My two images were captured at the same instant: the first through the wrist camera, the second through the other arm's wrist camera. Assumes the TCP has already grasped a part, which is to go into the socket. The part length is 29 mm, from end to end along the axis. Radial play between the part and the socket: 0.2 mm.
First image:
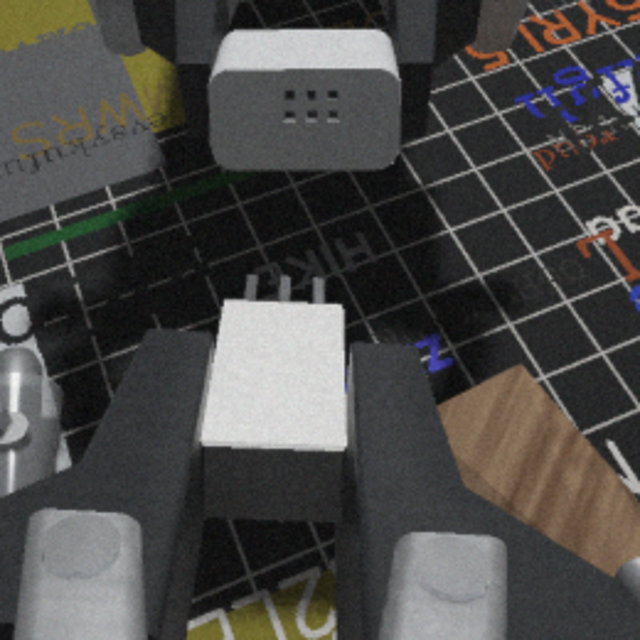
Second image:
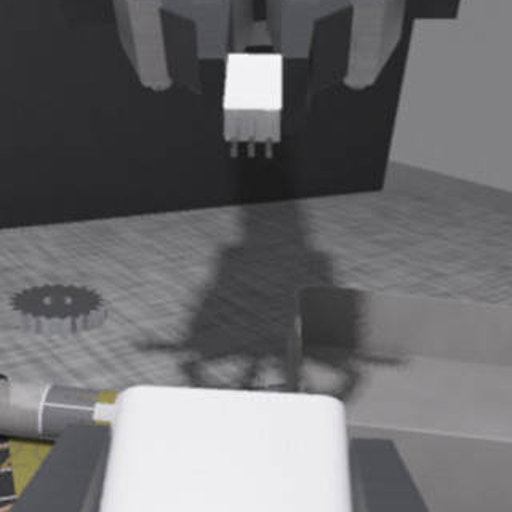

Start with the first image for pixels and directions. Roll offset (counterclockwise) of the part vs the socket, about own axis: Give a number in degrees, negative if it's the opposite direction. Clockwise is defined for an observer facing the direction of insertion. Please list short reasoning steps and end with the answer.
Across its tip, its midline runs from (247, 293) to (323, 296)
Matched to the socket, that would run from (247, 295) to (323, 294)
So it's rolled about 3° clockwise
=> -3
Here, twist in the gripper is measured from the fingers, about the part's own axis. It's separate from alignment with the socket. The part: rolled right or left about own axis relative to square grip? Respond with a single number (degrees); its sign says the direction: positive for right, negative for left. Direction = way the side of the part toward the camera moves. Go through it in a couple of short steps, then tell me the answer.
Across its tip, its midline runs from (247, 293) to (323, 296)
Square in the fingers, that would run from (247, 292) to (323, 297)
So it's rolled about 2° left
=> -2
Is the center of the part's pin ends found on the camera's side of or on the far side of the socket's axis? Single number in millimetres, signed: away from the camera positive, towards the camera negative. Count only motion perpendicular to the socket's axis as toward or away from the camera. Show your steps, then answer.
The first image: tip at (285, 294), socket at (311, 105)
The second image: tip at (251, 147), socket at (224, 415)
Let g be the gap along the axis, d the offset away from the first image's camera, and s the offset to the right in the first image
s ≈ -2.1 mm
In the first image it looks 20.2 mm out along the axis: 0.35 g + 0.94 d + 0.02 s = 20.2
In the second image it looks 53.5 mm out along the axis: 0.84 g - 0.54 d - 0.04 s = 53.5
Solving: g = 62.5 mm, d = -1.7 mm
=> -1.7
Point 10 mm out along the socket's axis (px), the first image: (310, 128)
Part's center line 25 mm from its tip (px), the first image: (274, 450)
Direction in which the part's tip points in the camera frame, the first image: [0.01, -0.44, 0.90]
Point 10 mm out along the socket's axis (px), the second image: (228, 359)
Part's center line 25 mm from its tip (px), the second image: (254, 81)
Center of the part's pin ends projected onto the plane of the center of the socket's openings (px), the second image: (238, 408)
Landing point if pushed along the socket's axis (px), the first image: (299, 94)
